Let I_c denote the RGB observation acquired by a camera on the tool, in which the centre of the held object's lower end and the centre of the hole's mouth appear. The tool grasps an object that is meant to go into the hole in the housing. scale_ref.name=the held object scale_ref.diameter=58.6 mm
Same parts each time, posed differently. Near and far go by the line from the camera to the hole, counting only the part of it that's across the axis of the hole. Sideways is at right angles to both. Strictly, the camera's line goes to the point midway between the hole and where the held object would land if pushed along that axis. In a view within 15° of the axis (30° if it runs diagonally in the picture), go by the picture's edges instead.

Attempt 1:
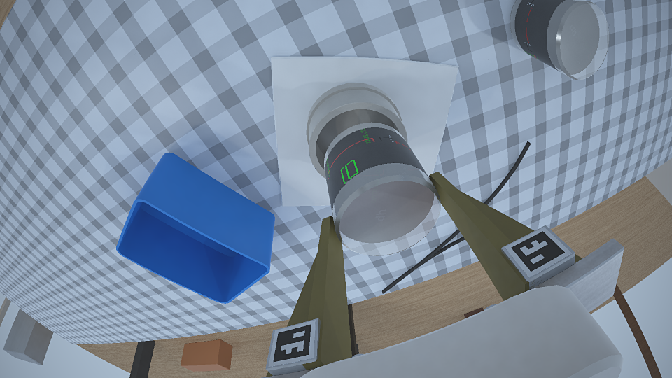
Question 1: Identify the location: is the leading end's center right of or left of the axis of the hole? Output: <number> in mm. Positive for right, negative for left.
3
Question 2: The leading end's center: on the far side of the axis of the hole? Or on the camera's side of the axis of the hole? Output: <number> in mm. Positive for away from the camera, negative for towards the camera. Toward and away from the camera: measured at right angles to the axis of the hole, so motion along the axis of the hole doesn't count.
3
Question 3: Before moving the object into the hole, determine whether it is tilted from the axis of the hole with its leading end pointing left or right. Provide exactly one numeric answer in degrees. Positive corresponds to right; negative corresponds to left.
-4
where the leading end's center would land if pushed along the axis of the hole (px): (364, 151)

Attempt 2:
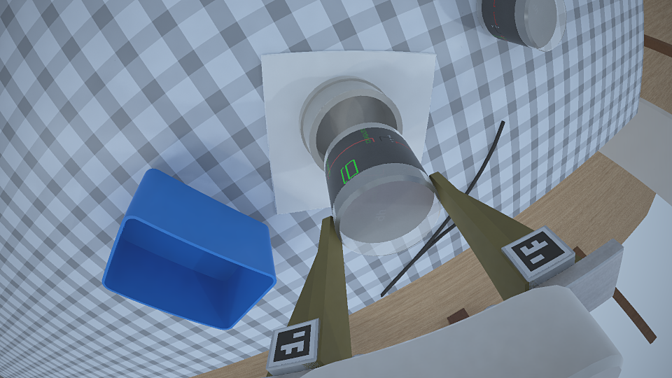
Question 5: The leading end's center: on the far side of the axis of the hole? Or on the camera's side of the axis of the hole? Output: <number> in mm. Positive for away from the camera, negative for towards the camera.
8
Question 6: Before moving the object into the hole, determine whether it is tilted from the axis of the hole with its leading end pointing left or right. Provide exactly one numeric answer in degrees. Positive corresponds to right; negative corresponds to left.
9
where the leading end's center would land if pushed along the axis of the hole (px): (358, 149)

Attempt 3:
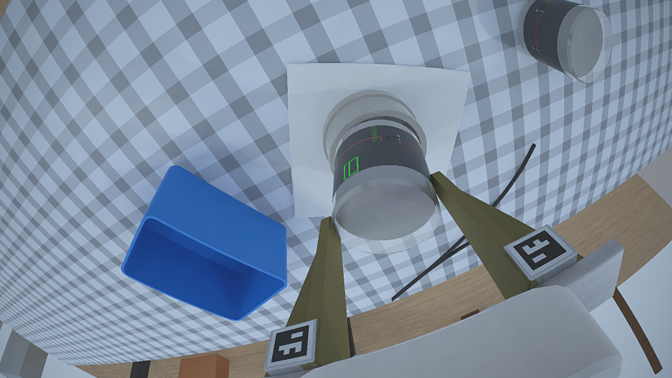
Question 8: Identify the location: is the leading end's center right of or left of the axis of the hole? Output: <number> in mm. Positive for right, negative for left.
-1
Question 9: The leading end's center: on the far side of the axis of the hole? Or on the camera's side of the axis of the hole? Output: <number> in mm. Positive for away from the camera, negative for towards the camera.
-4
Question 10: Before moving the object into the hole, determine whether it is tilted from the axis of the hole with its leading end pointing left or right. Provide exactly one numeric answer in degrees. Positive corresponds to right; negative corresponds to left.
10
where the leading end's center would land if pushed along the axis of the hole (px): (376, 152)

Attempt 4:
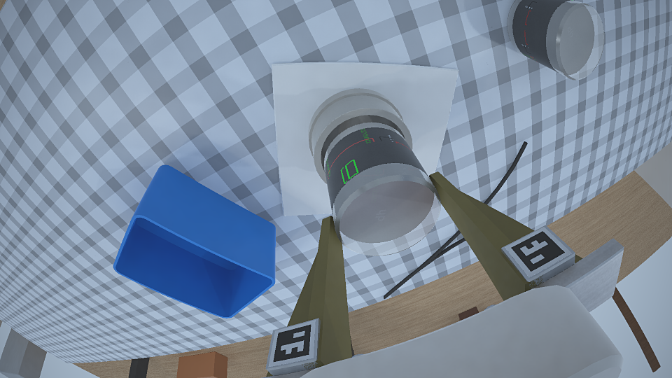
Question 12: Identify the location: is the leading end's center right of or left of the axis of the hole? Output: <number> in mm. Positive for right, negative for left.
0
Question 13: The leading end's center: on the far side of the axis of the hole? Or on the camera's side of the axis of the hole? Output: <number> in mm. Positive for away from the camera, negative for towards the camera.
0
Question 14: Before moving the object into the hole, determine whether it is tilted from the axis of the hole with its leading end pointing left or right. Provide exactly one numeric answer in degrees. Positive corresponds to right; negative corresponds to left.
0
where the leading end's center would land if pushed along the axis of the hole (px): (364, 155)
